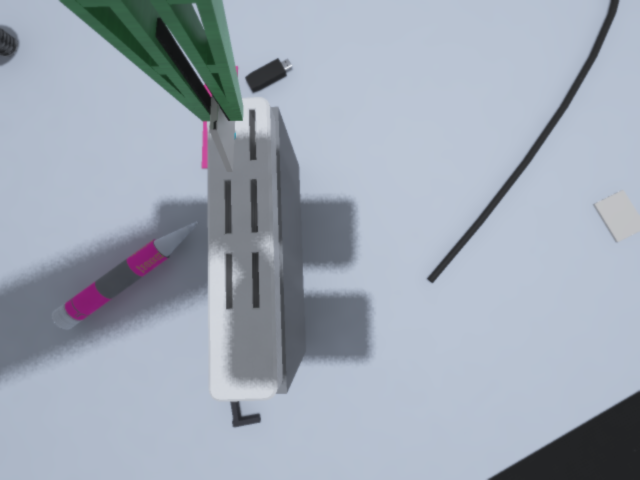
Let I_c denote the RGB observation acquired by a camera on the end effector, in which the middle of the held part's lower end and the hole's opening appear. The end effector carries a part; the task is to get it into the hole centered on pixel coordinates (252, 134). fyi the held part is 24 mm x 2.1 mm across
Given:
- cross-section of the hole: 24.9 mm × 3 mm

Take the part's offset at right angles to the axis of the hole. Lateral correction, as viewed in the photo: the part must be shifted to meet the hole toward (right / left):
Left
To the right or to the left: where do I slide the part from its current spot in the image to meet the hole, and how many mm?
To the left, 1.2 mm
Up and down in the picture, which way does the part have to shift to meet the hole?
Up
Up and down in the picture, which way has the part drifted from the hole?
Down
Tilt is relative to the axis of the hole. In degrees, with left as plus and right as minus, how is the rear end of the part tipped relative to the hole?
-9°
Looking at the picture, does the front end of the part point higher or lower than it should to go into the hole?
lower
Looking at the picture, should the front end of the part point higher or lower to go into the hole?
higher
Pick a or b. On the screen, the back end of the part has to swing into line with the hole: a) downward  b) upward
a
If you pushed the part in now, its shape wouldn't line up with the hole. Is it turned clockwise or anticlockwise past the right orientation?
It's turned clockwise past it.
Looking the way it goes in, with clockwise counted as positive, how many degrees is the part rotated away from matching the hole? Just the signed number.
+3
